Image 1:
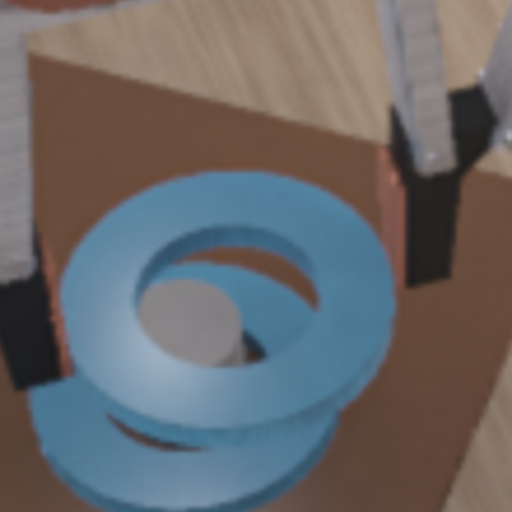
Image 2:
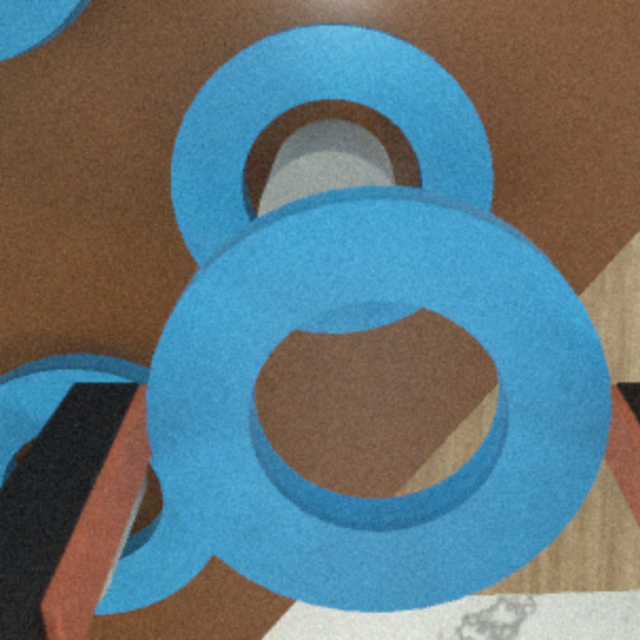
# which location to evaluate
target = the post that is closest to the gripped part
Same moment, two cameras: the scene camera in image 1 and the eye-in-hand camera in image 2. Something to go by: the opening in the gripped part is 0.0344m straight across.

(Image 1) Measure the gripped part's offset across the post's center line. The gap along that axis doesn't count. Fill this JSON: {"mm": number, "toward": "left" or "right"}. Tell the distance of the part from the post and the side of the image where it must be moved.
{"mm": 10, "toward": "left"}
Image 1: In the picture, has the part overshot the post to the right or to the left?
It has overshot to the right.
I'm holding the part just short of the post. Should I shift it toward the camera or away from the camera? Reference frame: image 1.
I should shift it away from the camera.
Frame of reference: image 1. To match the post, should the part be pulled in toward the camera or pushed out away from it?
Pushed out
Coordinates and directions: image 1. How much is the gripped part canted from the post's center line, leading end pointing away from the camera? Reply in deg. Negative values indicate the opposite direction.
-1
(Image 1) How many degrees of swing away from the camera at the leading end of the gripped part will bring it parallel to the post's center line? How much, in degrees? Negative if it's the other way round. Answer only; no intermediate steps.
1
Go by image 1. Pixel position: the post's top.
[178, 327]
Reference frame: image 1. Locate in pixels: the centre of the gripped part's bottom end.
[229, 316]
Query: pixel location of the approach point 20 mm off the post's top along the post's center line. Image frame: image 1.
[170, 262]
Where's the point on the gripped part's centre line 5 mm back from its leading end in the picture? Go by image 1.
[227, 299]
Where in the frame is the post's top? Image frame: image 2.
[330, 220]
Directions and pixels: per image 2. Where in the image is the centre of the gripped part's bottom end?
[376, 393]
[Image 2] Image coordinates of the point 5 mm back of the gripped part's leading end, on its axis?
[378, 415]
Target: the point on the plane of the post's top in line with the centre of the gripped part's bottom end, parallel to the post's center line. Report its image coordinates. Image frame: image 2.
[370, 317]
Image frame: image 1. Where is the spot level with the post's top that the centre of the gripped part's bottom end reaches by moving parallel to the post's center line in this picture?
[237, 386]
